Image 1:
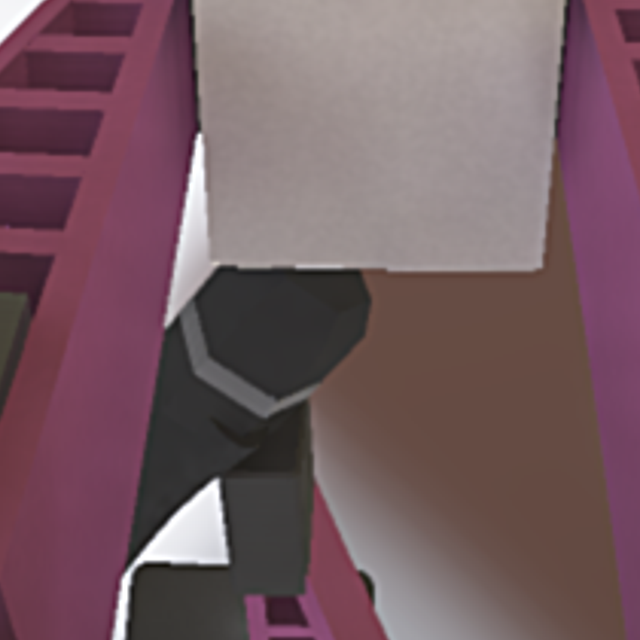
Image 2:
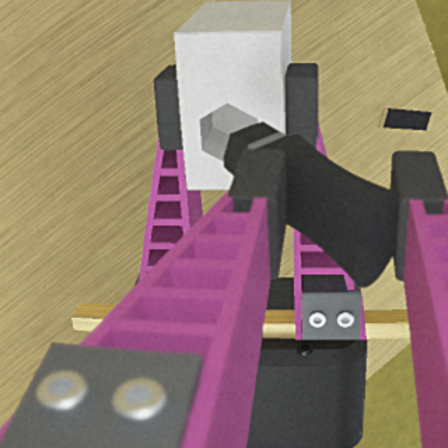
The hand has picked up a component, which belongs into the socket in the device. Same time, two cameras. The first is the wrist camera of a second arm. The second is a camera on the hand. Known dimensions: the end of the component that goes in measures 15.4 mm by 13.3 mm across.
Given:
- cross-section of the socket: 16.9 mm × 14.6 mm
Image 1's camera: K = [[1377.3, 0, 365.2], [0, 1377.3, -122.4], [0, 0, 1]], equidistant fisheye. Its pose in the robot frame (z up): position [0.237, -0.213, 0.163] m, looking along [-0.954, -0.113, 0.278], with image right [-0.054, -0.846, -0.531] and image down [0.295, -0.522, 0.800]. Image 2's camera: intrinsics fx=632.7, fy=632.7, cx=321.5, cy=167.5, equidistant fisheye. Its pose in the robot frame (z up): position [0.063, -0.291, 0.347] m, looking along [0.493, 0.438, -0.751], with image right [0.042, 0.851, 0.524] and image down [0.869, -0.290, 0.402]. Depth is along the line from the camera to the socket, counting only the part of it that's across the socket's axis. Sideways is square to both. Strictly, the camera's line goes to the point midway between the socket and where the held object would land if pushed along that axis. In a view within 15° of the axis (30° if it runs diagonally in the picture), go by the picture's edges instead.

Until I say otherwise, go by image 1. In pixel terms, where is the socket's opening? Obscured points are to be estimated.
(385, 161)

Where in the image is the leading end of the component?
(322, 266)

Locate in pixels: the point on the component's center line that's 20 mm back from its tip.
(211, 391)

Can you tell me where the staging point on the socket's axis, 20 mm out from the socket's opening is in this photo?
(382, 334)

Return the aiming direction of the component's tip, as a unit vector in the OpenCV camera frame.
[0.57, -0.76, -0.31]

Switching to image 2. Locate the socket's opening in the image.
(229, 134)

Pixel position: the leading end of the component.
(245, 148)

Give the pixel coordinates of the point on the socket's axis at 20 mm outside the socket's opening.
(217, 168)

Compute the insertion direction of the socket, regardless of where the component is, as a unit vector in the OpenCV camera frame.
[0.00, -0.42, 0.91]

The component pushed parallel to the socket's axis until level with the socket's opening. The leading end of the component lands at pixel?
(251, 127)

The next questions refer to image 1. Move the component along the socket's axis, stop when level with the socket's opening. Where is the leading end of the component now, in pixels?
(320, 147)

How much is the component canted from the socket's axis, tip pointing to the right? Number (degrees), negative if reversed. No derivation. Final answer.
34

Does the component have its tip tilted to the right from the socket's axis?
Yes

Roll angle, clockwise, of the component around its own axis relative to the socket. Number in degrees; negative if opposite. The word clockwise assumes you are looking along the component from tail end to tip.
21

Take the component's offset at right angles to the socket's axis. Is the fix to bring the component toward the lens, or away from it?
Toward the lens, 2.1 mm.

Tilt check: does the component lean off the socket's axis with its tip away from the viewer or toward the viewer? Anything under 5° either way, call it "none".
none
